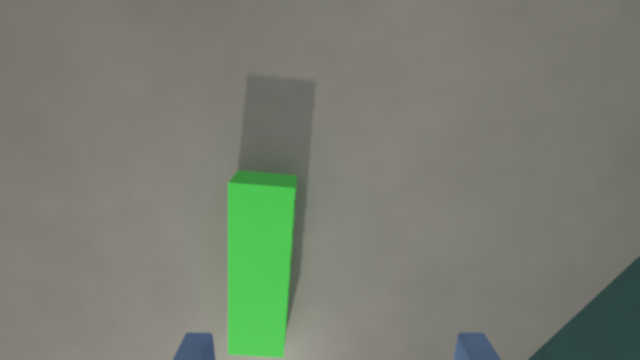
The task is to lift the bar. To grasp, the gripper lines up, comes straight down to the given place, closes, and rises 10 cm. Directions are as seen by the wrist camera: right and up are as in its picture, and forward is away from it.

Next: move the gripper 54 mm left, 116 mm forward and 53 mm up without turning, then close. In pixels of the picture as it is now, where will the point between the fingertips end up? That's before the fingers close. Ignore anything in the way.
[253, 193]

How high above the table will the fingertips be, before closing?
4 mm

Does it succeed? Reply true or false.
true

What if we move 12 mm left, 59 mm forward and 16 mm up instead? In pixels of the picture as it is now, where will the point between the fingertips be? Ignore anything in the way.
[309, 264]

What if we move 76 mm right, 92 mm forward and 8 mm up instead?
[443, 263]

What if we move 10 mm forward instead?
[334, 334]

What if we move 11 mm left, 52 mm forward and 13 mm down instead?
[310, 320]

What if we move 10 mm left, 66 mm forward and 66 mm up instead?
[312, 174]

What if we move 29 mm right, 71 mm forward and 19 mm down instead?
[377, 317]

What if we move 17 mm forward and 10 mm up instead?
[333, 302]
